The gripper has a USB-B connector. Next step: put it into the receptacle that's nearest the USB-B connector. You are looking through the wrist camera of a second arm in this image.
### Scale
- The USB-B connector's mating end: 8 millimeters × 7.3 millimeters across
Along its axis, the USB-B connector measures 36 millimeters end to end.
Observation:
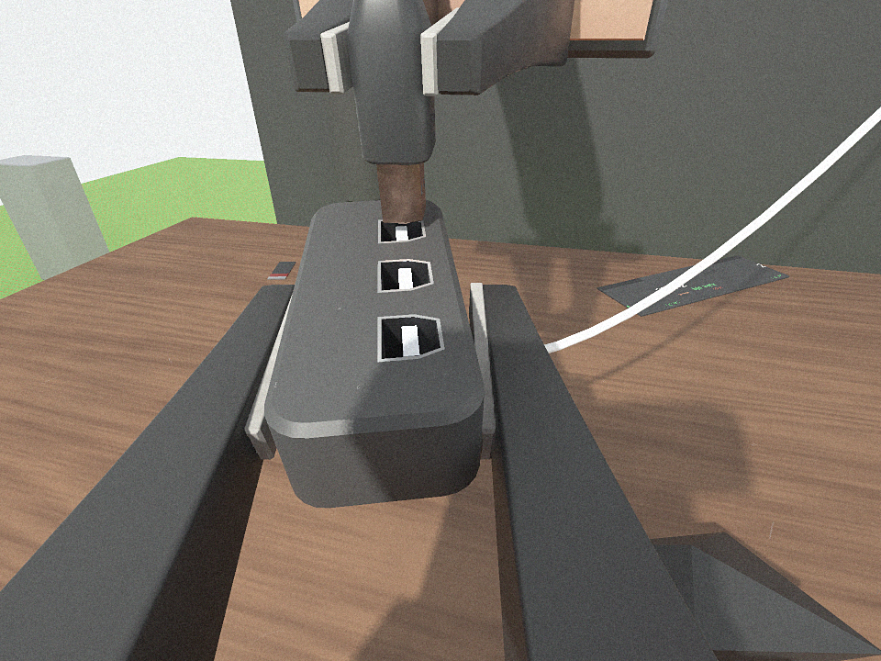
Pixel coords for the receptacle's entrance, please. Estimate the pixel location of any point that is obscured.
[401, 230]
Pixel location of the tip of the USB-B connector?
[405, 214]
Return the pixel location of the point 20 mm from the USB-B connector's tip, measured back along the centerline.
[396, 102]
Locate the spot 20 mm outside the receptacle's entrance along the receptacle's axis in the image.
[393, 119]
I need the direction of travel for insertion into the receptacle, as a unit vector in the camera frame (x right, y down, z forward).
[0.01, 0.78, 0.63]
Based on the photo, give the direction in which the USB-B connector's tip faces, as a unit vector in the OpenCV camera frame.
[0.02, 0.77, 0.64]
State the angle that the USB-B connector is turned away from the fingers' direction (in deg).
90
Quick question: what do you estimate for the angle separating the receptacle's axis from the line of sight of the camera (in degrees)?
63
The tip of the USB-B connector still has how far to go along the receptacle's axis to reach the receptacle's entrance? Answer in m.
0.0020 m
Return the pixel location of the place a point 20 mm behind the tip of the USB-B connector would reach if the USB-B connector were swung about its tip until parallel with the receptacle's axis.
[398, 102]
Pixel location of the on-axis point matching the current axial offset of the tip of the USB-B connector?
[400, 220]
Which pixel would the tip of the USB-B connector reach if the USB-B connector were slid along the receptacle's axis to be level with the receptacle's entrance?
[406, 224]
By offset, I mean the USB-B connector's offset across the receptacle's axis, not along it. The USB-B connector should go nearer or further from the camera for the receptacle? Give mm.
Nearer, 2.4 mm.
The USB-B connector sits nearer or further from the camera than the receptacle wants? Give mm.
Further, 2.4 mm.
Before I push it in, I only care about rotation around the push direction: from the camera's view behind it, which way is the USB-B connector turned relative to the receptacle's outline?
Clockwise
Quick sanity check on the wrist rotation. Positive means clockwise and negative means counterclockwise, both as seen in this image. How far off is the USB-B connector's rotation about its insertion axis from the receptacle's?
11°
